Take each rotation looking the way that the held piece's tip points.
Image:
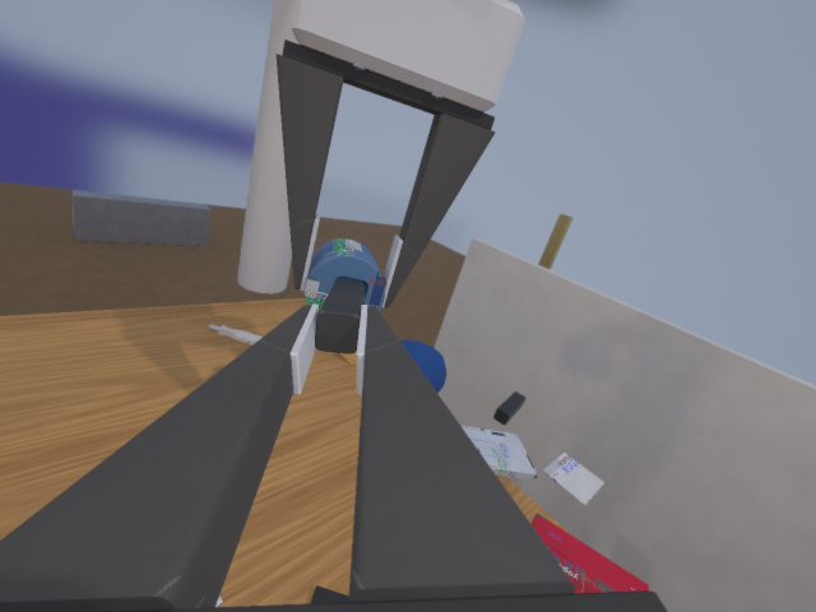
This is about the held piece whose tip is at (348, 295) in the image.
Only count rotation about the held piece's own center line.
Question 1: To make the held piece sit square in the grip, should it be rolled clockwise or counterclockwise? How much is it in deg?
6.3° counterclockwise
